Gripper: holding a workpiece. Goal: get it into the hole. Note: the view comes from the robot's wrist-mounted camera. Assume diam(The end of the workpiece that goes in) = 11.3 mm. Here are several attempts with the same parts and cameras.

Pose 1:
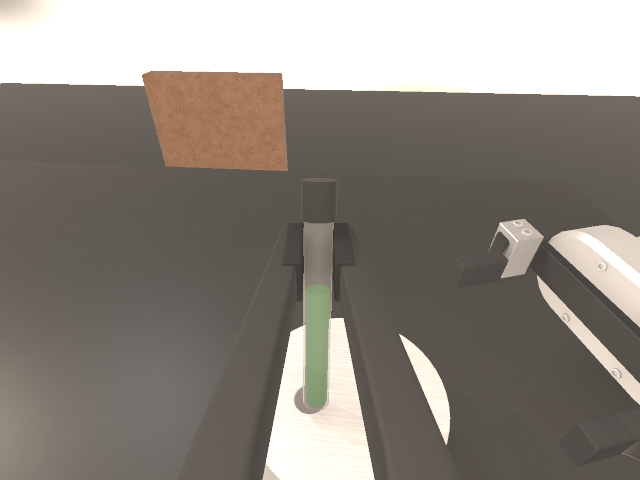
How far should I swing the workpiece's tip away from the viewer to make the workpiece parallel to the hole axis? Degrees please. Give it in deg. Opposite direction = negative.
+20.0
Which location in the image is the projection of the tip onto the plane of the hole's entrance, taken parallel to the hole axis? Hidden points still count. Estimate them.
(316, 407)

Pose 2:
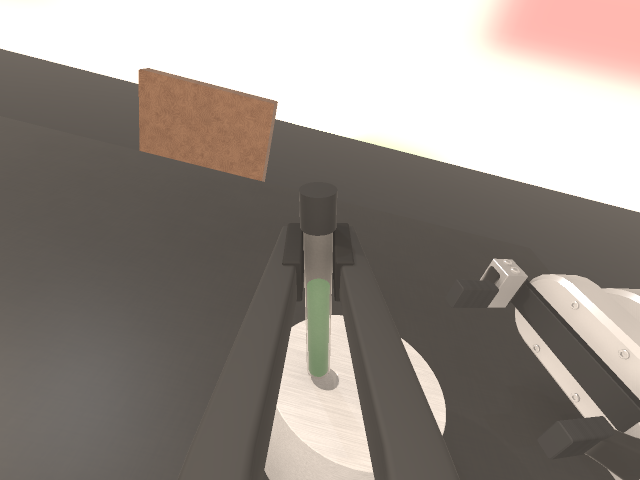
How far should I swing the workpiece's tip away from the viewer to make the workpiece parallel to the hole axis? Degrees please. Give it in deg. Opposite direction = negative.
-5.7
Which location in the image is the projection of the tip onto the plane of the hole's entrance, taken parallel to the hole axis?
(317, 374)

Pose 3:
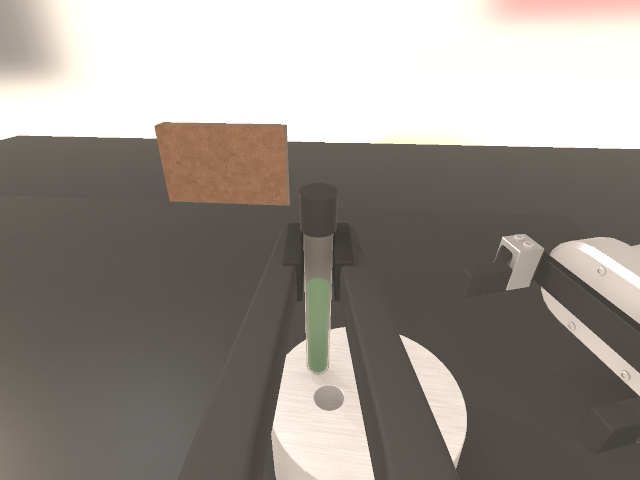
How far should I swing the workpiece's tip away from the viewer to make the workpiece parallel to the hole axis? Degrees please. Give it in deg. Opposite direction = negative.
-6.5
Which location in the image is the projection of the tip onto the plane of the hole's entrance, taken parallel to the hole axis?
(317, 371)
